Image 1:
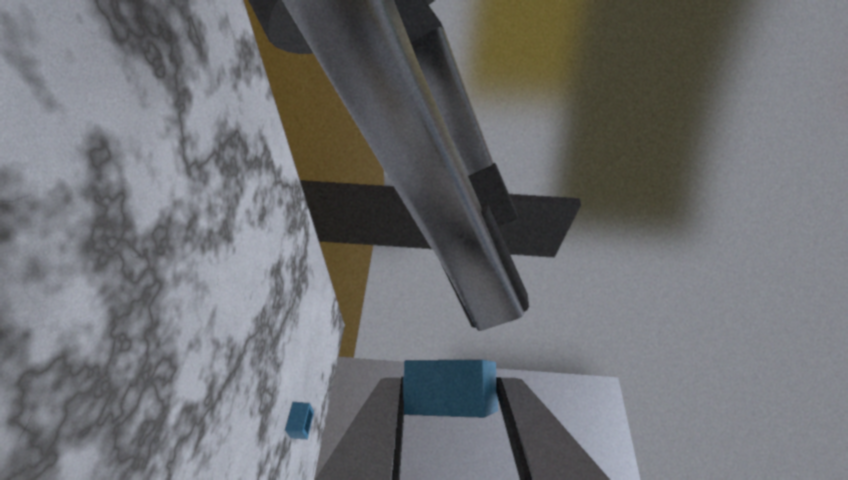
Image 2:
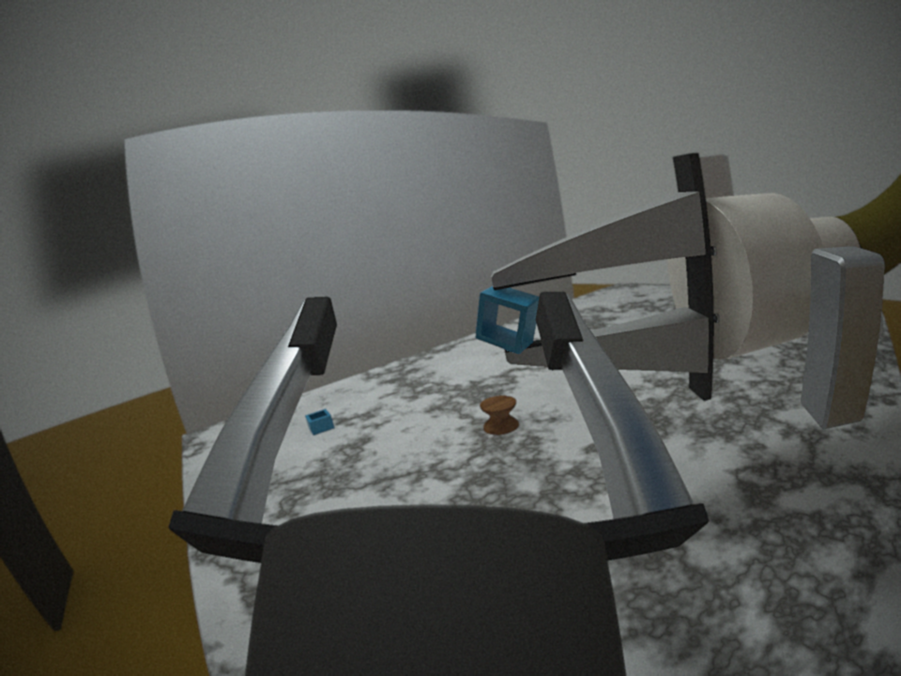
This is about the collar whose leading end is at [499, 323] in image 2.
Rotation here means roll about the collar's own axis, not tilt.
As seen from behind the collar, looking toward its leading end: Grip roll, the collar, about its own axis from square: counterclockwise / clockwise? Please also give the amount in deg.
Counterclockwise, 19°

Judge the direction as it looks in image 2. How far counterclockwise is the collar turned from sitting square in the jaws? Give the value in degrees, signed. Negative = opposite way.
-19

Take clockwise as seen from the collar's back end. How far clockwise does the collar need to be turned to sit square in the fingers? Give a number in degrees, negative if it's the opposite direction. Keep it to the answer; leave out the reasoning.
19

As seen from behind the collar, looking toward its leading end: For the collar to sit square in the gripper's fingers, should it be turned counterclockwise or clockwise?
Clockwise
